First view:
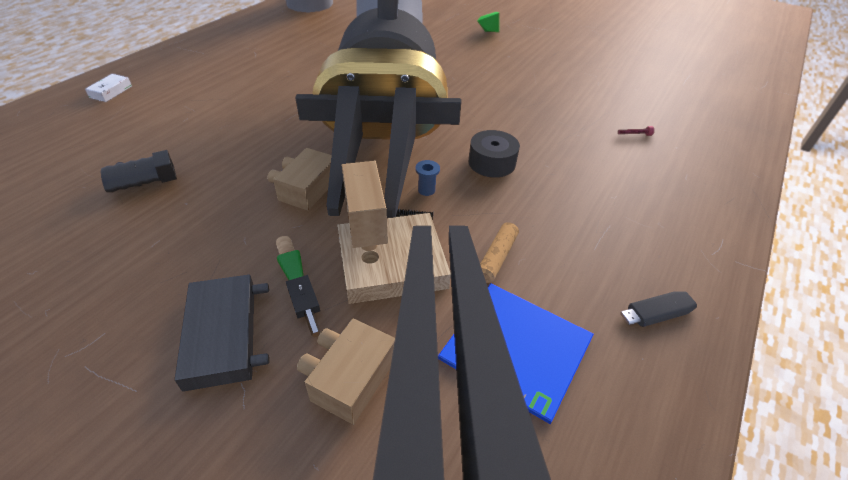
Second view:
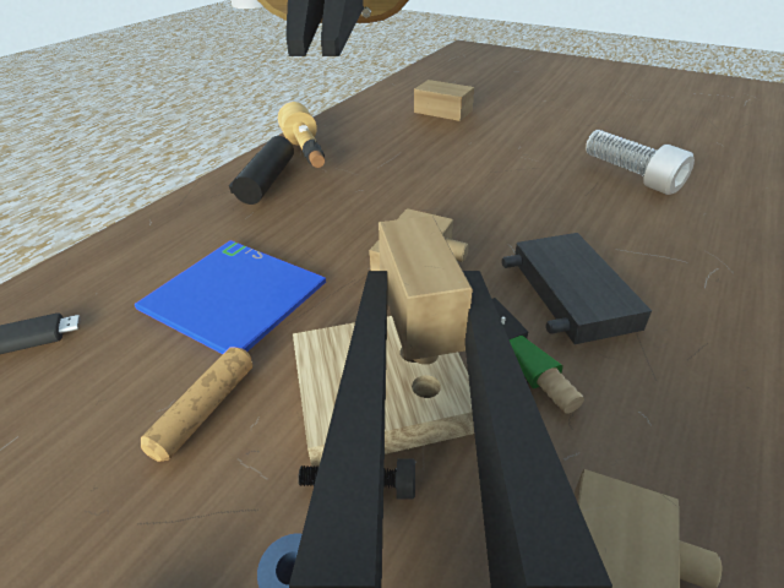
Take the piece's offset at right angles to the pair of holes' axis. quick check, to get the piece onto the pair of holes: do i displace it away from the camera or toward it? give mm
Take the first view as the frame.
away from the camera, 2.9 mm

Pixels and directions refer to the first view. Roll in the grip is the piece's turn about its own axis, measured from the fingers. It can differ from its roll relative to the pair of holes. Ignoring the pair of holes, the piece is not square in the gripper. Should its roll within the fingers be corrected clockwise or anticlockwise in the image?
Clockwise

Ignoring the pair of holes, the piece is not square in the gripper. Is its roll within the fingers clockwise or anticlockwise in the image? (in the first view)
Anticlockwise

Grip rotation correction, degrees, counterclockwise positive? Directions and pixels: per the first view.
-13°
